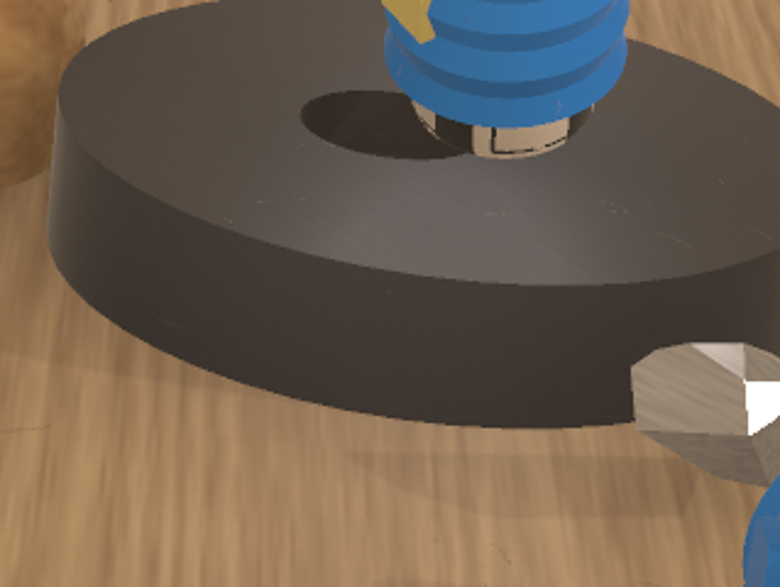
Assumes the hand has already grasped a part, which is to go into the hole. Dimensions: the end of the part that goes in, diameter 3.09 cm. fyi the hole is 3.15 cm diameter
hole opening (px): [392, 124]
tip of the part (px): [503, 99]
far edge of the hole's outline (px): [397, 92]
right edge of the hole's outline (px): [484, 136]
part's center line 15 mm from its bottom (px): [505, 29]
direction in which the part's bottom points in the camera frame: [0.03, 0.64, 0.77]
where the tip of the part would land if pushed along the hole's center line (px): [496, 142]
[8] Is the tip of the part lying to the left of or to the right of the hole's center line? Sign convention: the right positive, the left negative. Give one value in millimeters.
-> 17.8
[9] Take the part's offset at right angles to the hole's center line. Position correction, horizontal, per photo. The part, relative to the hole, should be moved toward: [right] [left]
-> Left
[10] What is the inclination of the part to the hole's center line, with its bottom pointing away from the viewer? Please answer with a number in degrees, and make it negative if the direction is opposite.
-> 21
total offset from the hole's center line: 17.9 mm
